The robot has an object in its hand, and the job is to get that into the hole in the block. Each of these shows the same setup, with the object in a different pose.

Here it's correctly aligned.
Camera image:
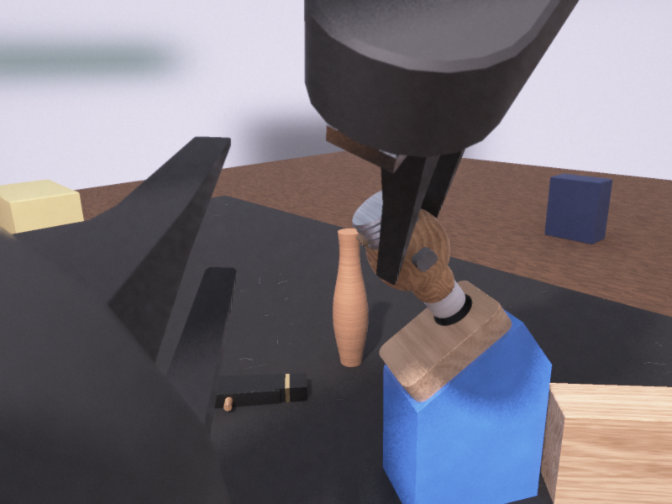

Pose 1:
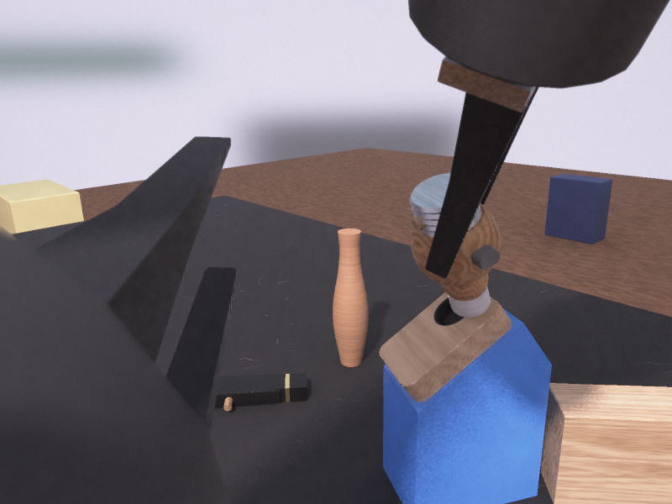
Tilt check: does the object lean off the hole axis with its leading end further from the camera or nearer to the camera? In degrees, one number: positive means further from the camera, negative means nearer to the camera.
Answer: 10
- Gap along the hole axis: 3.3 mm

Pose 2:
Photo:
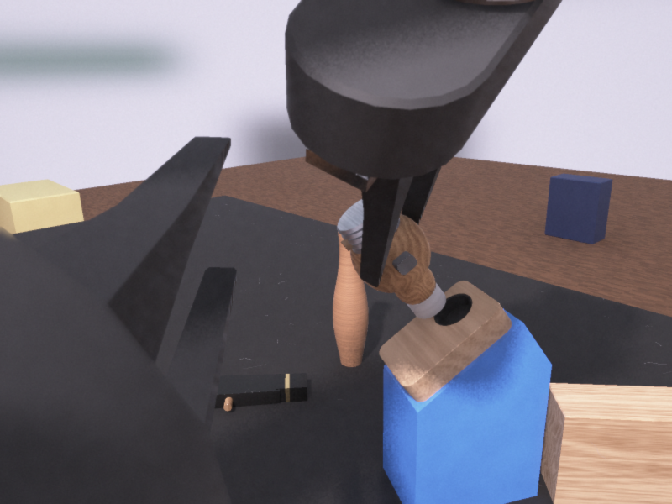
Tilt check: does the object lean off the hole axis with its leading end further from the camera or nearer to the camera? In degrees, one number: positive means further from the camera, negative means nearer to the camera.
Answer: 0
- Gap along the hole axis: 1.3 mm

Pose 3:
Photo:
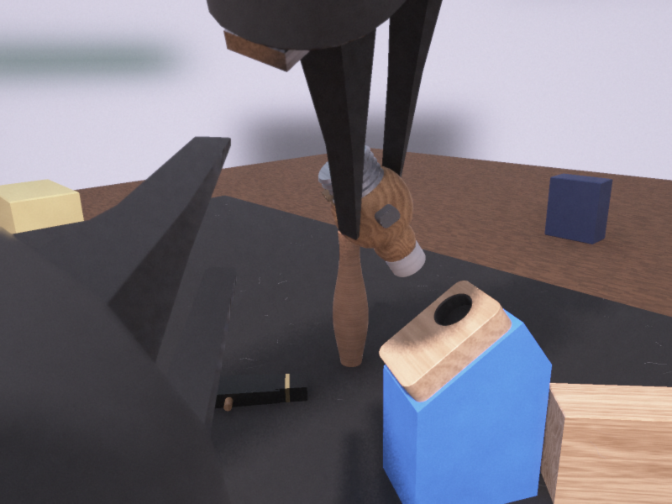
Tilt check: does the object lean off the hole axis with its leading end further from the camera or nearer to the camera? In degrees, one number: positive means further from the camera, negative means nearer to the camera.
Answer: 4
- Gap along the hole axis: 27.3 mm
